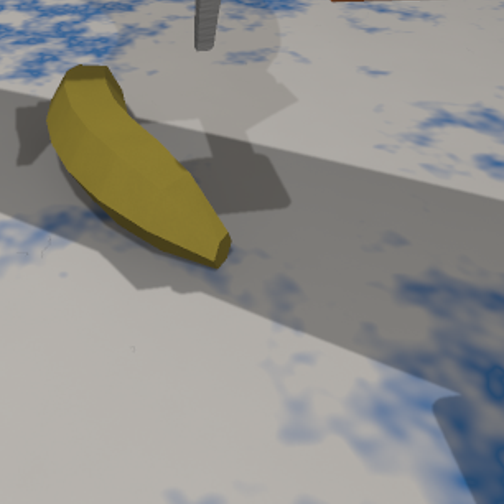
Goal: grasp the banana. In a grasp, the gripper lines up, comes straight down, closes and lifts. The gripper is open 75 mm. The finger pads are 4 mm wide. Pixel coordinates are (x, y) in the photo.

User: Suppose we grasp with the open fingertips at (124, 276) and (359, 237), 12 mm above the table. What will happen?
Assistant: The fingers miss it, and close on air.
